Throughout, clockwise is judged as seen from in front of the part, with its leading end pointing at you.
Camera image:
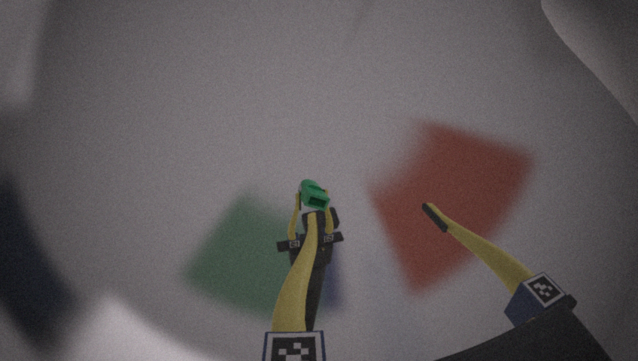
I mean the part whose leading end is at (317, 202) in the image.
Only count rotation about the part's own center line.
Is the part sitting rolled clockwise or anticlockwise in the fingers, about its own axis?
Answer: Clockwise
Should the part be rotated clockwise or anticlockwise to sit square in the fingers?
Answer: Anticlockwise
